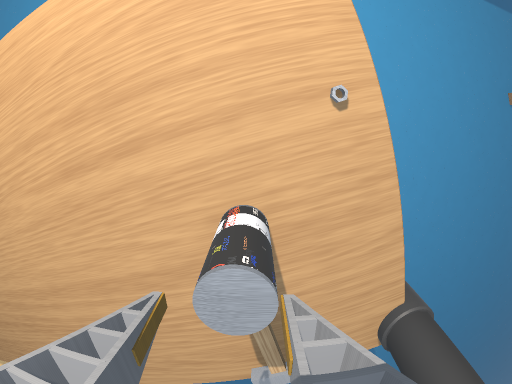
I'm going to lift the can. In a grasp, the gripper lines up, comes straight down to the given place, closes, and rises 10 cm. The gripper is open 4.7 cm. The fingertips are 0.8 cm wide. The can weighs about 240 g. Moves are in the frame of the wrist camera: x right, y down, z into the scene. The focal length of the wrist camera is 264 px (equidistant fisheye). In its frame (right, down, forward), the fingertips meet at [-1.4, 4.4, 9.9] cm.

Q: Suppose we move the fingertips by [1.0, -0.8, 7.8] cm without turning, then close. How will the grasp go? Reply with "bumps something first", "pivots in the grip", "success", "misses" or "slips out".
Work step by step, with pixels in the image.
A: Open fingertips: [216, 245] and [284, 245]
Their height above the table: 10.1 cm
Way in: a finger hits the can at [208, 274].
Answer: bumps something first

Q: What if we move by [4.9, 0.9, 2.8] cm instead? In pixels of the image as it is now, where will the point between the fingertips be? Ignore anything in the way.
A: [324, 294]

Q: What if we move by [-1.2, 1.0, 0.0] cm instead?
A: [193, 321]
